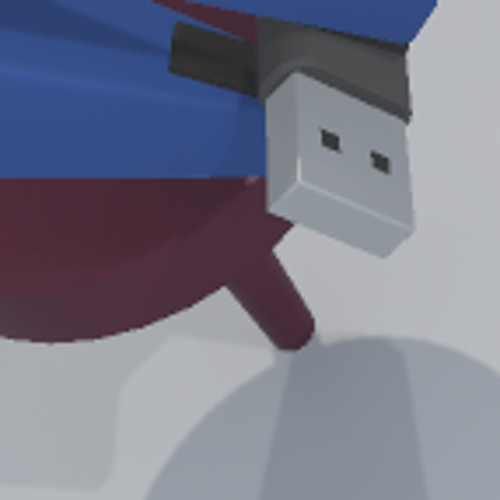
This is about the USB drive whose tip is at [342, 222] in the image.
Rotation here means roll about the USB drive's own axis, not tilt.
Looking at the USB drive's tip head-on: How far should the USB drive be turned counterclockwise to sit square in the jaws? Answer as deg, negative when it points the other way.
+12

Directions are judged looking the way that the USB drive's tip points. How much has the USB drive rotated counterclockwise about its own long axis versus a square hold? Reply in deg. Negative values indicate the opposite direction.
+12

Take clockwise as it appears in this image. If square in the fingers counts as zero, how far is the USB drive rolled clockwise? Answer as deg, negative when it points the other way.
+12

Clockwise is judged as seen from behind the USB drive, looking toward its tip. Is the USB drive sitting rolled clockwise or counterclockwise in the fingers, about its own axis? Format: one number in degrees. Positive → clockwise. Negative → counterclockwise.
-12
